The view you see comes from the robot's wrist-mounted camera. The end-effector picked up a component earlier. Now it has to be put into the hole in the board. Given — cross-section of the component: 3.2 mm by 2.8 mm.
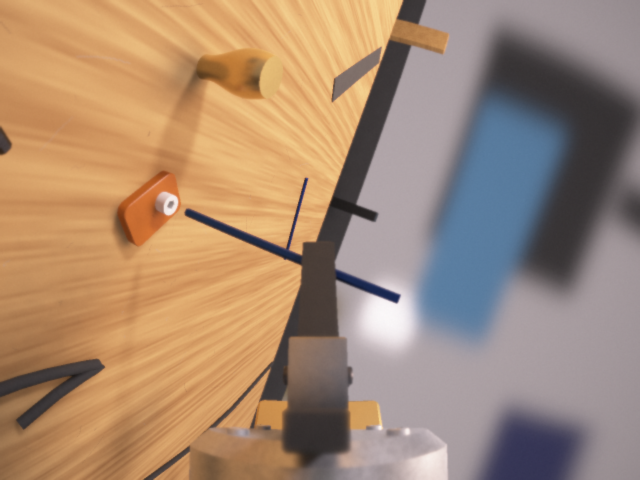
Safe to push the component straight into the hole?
Yes. It's lined up and straight, so push it straight in.
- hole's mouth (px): (170, 205)
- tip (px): (186, 211)
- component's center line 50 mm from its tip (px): (308, 263)
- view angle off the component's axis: 54°
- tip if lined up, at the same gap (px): (186, 212)
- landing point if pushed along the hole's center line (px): (171, 204)
